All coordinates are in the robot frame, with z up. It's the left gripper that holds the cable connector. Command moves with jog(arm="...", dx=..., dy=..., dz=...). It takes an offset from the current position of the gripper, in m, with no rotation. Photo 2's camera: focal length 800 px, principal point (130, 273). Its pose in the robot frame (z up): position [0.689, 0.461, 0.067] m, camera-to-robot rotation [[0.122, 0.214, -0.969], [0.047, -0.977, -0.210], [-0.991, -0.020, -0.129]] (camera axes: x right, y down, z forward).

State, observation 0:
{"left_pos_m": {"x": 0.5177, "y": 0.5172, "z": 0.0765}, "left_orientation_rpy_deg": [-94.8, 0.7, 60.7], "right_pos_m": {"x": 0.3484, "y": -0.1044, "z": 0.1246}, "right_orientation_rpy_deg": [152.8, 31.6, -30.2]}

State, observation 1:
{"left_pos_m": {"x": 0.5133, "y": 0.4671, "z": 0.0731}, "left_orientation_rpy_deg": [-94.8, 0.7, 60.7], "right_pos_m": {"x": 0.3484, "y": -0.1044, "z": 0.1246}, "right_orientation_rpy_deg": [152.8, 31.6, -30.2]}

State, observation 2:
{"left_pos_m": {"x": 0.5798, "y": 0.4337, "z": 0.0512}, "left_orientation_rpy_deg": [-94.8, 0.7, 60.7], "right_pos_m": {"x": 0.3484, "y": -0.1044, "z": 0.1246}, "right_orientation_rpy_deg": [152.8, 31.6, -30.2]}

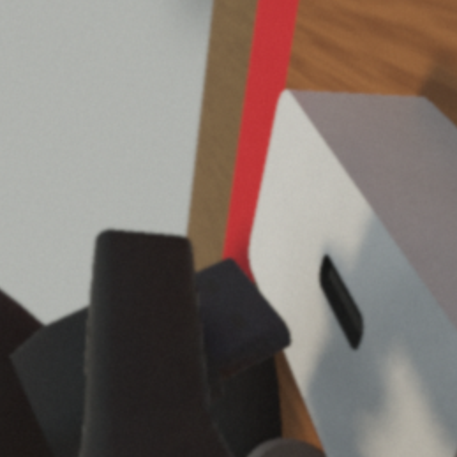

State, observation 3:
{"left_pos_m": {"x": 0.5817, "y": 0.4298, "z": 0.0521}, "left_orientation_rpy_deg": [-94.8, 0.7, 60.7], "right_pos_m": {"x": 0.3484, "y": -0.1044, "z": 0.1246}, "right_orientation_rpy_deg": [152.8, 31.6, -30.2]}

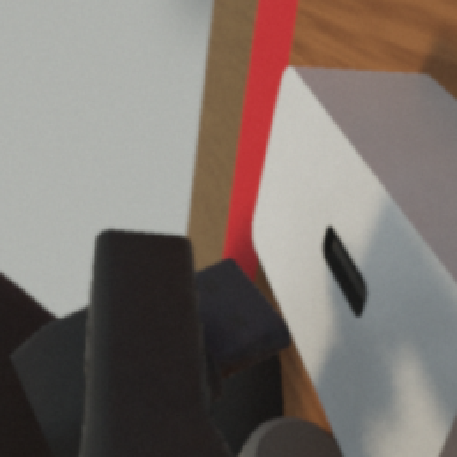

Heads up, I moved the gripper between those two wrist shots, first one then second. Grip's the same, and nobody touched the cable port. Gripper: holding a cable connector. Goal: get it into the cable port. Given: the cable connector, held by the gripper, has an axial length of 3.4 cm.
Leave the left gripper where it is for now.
jog(arm="left", dx=0.0000, dy=0.0000, dz=0.0000)
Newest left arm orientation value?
[-94.8, 0.7, 60.7]
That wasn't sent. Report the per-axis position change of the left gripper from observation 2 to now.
{"x": 0.0019, "y": -0.0039, "z": 0.0009}
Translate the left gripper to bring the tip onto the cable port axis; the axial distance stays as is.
jog(arm="left", dx=0.0019, dy=0.0049, dz=0.0000)
